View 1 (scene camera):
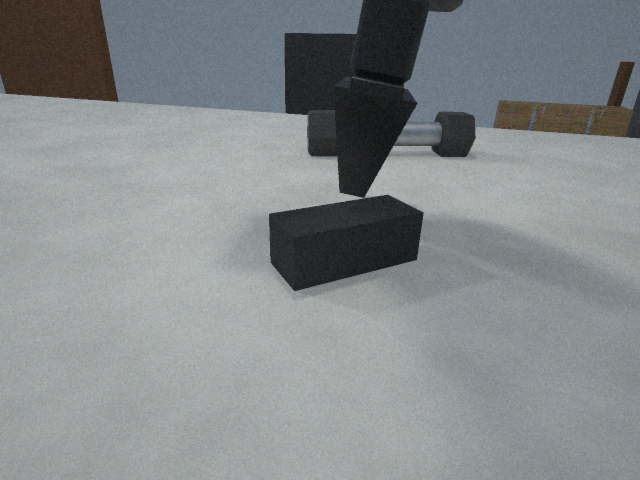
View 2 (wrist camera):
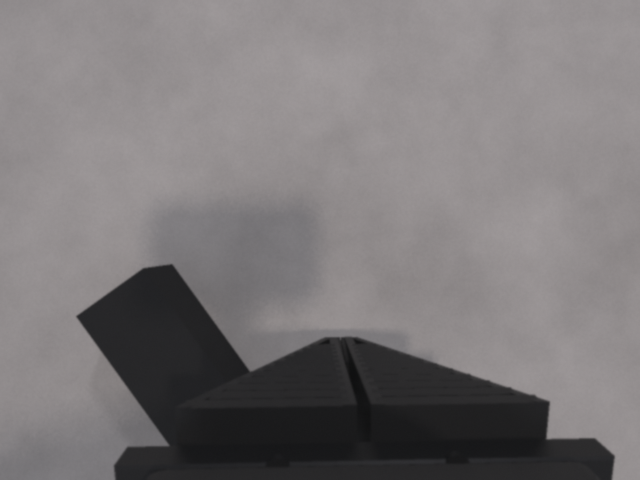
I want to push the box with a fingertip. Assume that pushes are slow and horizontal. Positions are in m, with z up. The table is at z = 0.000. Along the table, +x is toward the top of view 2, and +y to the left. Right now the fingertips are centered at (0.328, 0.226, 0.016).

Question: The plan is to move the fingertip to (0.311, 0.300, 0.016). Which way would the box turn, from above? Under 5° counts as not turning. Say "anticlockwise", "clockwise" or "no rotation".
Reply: clockwise

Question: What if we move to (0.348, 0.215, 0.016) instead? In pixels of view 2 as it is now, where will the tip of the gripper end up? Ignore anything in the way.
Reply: (368, 303)

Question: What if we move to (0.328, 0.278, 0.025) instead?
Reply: (193, 365)

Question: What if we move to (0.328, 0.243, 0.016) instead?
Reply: (295, 356)

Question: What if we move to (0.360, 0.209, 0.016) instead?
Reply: (385, 271)
